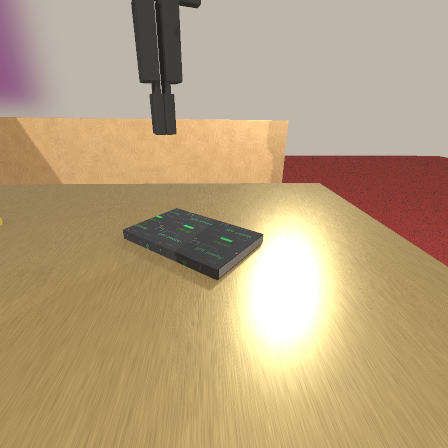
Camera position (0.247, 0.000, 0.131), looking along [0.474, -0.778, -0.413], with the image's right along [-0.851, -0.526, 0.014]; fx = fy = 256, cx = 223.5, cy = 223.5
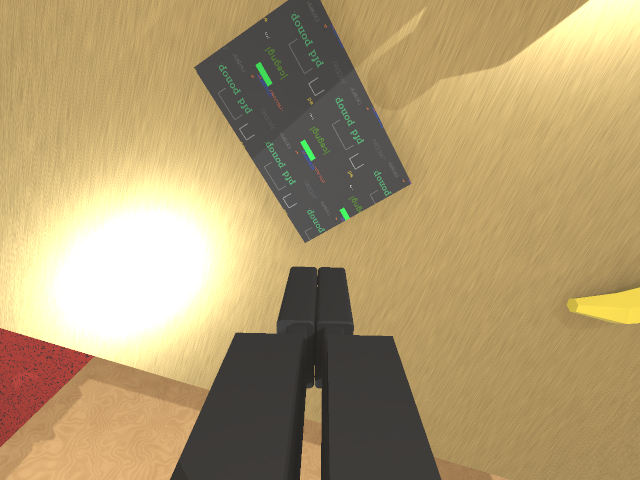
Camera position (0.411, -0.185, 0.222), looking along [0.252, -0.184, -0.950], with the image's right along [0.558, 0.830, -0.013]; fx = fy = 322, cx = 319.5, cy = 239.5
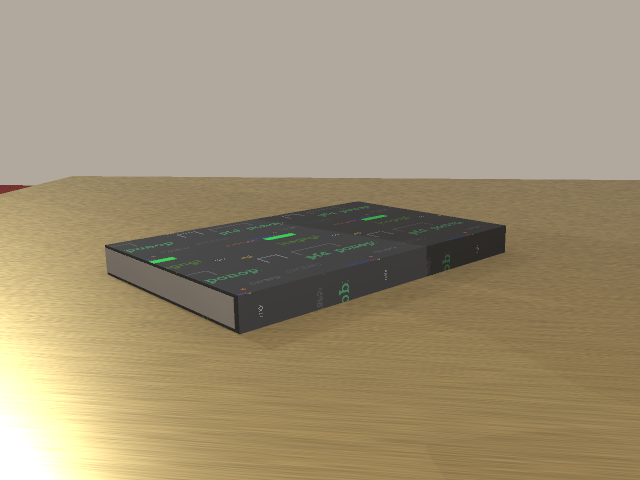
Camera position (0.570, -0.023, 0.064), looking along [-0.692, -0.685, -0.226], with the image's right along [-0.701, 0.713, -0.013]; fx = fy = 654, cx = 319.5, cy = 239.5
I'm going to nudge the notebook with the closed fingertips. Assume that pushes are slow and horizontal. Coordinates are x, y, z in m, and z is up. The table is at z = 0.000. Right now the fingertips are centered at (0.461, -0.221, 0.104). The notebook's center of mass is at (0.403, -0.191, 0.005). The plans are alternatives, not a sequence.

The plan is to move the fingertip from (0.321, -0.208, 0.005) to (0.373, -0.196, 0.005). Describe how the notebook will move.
It slides along with almost no turn.

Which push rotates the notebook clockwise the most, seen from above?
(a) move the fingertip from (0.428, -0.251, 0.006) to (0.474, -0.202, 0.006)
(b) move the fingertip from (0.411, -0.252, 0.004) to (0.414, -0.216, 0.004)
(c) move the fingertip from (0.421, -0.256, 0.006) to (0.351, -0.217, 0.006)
(c)
